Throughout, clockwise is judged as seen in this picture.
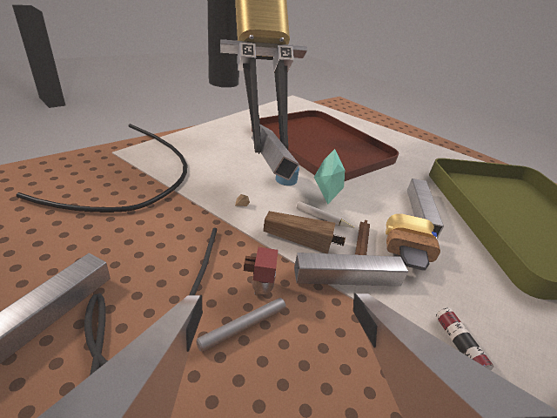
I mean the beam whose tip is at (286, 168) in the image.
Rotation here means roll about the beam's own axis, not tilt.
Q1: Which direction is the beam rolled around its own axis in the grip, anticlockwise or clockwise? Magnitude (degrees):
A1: 27 degrees clockwise
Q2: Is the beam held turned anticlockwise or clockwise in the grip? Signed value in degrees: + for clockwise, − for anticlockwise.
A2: 27
